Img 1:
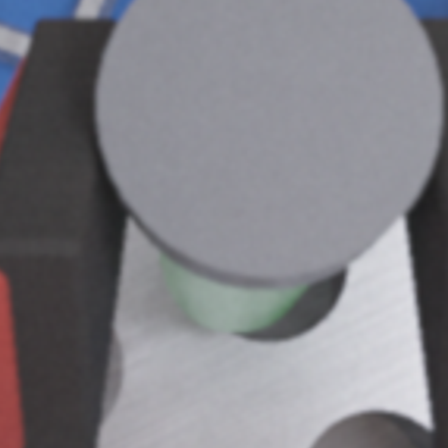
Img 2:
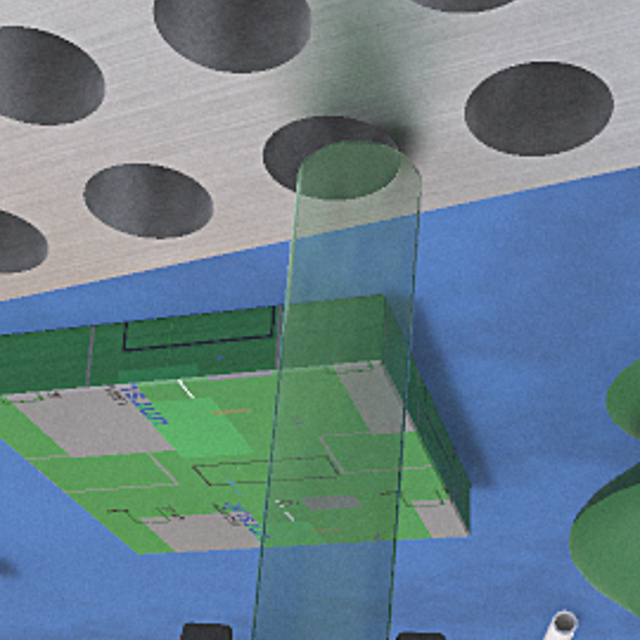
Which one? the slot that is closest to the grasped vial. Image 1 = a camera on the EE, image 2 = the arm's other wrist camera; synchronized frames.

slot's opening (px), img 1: [270, 260]
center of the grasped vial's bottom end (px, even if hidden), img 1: [235, 258]
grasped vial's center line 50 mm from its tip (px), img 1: [251, 188]
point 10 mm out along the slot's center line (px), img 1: [271, 250]
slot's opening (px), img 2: [331, 159]
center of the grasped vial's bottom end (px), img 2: [360, 175]
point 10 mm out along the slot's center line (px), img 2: [327, 229]
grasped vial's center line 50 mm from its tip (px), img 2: [328, 548]
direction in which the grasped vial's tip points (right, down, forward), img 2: [0.08, -0.95, 0.29]
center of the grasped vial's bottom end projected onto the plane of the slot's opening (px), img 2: [361, 161]
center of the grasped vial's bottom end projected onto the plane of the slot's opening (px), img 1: [235, 260]
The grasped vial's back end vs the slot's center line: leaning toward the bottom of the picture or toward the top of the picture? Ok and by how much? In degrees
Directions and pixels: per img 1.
0 degrees
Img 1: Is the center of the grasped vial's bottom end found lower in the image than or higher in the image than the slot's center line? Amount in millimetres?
0.0 mm
